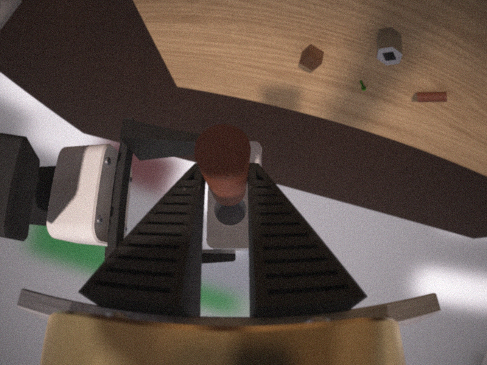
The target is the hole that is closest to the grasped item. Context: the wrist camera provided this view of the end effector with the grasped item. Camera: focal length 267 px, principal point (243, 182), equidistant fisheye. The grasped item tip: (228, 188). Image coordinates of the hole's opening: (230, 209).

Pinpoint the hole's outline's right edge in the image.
(246, 209)

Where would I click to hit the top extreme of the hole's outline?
(230, 193)

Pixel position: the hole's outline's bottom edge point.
(230, 225)

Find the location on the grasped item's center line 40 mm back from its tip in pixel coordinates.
(223, 155)

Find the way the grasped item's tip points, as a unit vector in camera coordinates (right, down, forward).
[-0.02, 0.25, 0.97]

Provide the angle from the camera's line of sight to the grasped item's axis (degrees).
13 deg

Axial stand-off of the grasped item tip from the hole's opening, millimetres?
Unclear when looking along the axis: roughly 24 to 38 mm. A look from the side would settle it.

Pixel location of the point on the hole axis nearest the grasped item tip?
(228, 196)

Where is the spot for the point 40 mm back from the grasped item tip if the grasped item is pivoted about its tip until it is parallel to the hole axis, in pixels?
(224, 147)

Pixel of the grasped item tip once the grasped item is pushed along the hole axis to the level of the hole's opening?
(230, 203)

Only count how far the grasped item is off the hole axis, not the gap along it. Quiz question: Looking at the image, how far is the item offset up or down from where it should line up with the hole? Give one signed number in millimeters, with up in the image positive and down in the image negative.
+3.3 mm

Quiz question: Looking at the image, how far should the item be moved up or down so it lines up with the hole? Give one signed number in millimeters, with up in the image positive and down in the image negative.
-3.3 mm

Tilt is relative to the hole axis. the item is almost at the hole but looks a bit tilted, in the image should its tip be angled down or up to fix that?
its tip should be angled down.

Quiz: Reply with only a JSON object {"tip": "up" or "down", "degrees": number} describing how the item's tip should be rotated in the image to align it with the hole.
{"tip": "down", "degrees": 4}
